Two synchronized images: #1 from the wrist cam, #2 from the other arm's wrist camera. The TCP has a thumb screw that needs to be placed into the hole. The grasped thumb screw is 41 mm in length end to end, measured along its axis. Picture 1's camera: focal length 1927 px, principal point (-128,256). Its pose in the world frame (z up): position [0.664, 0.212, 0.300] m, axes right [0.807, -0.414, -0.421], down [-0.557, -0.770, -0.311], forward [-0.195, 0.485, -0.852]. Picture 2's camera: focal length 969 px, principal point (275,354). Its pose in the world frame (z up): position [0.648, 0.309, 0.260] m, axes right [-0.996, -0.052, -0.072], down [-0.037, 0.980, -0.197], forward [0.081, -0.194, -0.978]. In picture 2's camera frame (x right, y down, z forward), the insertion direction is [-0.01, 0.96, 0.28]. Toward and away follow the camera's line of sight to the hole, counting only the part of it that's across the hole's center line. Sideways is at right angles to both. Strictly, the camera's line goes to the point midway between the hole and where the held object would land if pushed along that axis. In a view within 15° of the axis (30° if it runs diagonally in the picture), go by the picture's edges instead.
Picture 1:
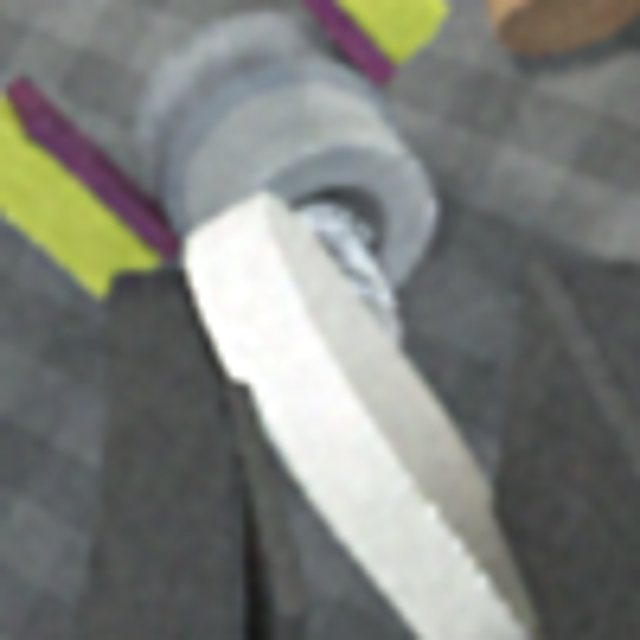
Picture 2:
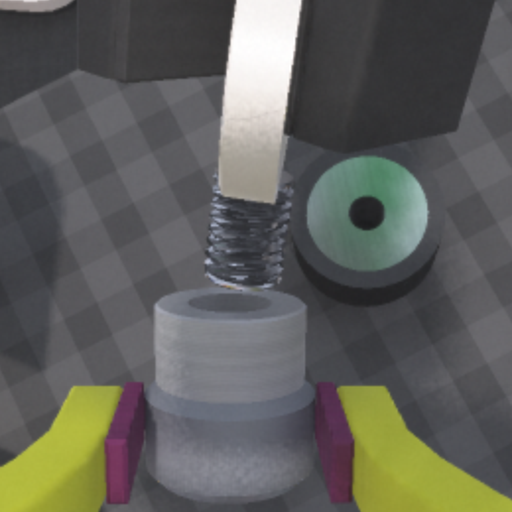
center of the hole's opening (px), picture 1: (329,238)
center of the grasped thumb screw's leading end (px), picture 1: (313,253)
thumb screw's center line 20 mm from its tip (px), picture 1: (357,384)
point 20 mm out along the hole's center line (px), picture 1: (422,372)
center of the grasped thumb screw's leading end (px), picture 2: (242,277)
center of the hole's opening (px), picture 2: (230,302)
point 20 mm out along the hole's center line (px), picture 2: (230,145)
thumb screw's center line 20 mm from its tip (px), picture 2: (262,118)
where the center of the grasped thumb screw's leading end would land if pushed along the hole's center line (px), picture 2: (241,308)
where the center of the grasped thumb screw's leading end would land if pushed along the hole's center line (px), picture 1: (296,228)

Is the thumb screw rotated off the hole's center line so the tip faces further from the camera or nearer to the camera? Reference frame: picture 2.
further

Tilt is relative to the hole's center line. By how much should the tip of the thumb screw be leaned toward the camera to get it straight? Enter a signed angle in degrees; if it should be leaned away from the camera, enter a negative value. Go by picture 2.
10°

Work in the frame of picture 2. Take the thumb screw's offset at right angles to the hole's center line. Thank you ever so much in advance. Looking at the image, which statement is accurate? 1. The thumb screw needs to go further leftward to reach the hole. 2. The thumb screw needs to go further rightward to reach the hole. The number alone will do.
1

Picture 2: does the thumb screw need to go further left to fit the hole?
yes

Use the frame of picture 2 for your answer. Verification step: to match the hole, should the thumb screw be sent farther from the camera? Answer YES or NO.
YES

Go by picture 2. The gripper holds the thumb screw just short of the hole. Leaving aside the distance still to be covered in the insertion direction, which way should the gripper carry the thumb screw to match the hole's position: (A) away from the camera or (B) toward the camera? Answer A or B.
A

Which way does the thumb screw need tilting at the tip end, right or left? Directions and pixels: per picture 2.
Right

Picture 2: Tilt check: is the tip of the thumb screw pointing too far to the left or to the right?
left
